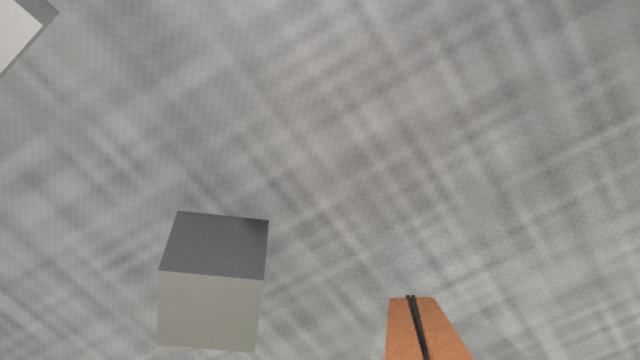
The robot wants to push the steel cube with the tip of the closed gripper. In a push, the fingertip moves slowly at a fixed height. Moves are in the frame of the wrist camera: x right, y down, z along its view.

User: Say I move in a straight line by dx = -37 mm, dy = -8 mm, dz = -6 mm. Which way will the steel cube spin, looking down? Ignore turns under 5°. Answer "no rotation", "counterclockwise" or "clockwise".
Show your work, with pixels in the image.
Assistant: The push goes from [409, 308] to [248, 277].
In the image, it goes mostly left.
The center of mass is at [215, 280]. Projected to the push's height, it's at [213, 290].
The push's line passes above the center of mass.
Pushing left, above the center of mass, turns it counterclockwise.
Answer: counterclockwise

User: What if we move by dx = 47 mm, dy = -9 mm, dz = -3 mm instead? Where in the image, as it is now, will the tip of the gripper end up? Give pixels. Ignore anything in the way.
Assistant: [613, 271]

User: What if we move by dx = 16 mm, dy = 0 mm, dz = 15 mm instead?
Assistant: [463, 295]
